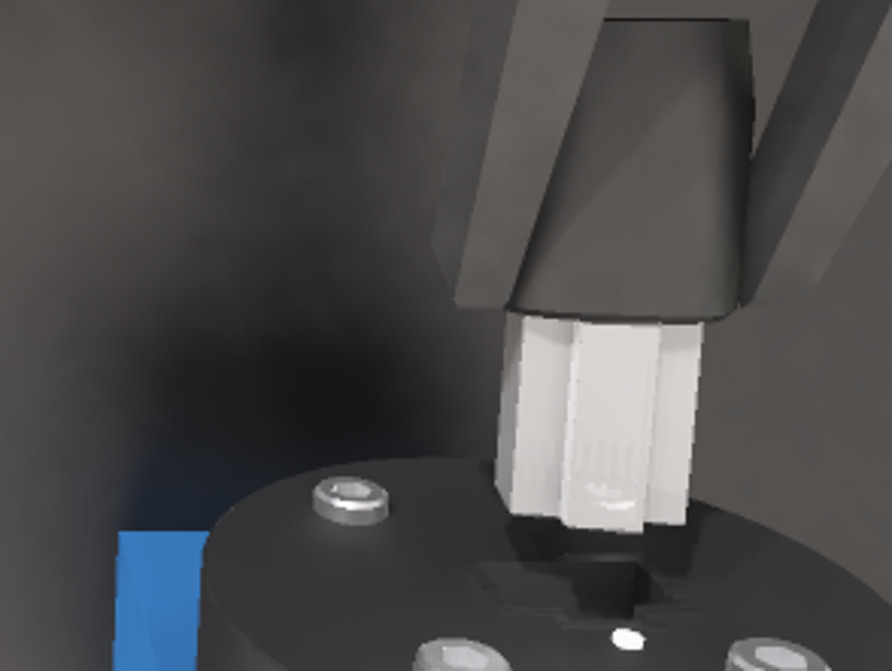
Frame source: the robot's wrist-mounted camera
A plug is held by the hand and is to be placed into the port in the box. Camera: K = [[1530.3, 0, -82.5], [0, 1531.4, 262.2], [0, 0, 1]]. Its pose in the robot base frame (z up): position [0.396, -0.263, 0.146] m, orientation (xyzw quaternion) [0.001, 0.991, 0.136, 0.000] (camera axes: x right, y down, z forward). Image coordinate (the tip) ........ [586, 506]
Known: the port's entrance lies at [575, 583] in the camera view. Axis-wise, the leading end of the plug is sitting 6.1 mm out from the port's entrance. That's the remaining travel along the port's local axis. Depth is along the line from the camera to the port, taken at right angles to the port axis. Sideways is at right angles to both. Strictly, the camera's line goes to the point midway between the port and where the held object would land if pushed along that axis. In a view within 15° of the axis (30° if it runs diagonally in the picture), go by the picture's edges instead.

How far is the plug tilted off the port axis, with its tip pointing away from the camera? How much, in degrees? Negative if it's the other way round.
-5

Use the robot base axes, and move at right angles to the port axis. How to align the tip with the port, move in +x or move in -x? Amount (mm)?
0.1 mm +x

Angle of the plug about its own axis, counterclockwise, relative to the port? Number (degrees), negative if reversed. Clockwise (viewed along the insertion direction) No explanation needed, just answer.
-11

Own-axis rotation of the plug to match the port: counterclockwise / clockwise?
Counterclockwise

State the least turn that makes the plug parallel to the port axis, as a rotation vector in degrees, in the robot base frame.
[-6, 0, 0]

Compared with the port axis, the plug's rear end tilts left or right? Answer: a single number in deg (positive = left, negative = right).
+2

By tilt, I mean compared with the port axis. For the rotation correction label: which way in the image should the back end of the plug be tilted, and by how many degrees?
Right, 2°

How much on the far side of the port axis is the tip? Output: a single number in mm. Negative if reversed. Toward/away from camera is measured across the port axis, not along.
+0.1

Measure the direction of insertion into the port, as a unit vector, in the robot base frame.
[0.00, 1.00, 0.00]

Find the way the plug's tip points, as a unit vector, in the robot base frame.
[0.00, 1.00, 0.10]
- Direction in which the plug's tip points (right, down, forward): [0.00, 0.98, 0.18]
